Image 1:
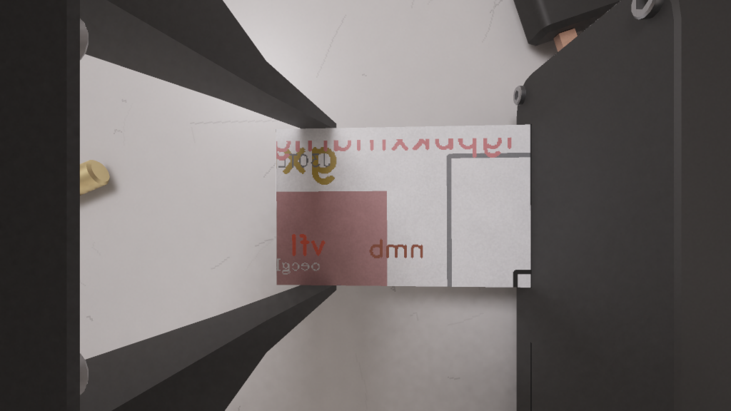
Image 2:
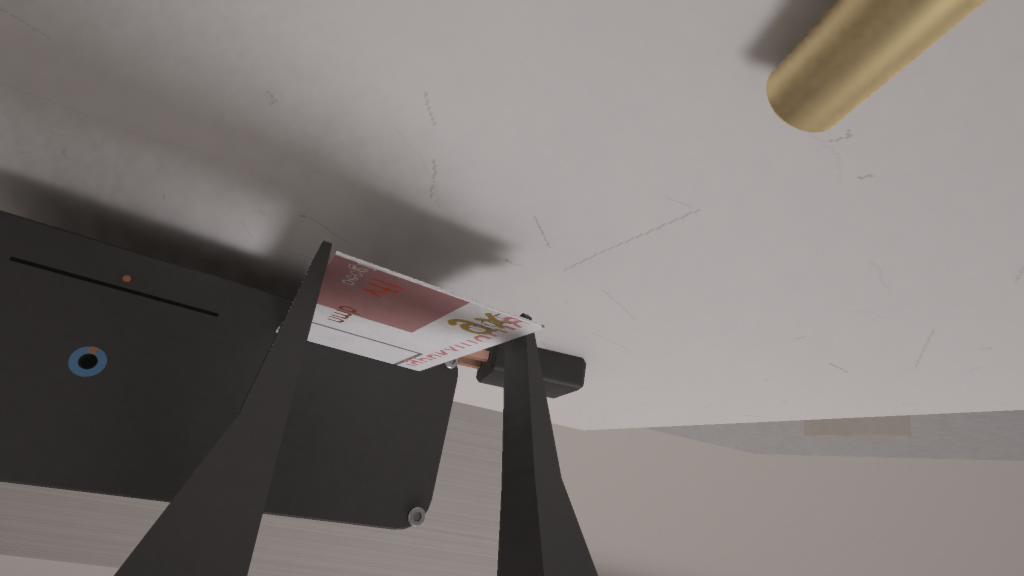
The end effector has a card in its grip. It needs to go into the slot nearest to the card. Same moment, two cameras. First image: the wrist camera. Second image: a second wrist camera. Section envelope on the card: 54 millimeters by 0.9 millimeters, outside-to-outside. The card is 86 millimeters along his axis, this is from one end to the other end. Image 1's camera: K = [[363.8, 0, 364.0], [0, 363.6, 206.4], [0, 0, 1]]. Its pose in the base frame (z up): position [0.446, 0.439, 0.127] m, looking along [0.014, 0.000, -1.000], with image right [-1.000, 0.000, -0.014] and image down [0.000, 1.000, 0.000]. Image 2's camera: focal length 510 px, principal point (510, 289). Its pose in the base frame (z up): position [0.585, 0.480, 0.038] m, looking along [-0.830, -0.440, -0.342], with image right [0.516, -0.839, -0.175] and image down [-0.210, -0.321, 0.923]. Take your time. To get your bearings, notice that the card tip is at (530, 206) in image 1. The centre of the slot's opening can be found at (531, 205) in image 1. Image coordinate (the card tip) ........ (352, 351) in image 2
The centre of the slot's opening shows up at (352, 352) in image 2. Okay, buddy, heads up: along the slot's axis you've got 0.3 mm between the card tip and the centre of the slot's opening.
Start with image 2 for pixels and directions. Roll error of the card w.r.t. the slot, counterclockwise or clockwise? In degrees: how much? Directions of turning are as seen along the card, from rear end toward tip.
0°
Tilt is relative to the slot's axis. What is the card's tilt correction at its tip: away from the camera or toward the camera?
The tip needs 2° away from the camera.
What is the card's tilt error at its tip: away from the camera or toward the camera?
The tip is off by 2° toward the camera.
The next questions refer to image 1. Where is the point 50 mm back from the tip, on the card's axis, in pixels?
(379, 206)
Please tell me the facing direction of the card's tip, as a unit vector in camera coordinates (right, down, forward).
[1.00, 0.00, -0.06]
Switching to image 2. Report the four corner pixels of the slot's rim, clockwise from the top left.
(279, 330), (417, 368), (416, 371), (278, 333)
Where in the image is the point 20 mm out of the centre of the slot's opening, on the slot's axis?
(367, 345)
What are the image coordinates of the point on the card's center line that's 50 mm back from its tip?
(398, 324)
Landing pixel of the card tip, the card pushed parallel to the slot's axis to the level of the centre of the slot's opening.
(351, 351)
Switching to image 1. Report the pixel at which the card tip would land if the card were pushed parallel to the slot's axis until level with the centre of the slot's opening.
(531, 206)
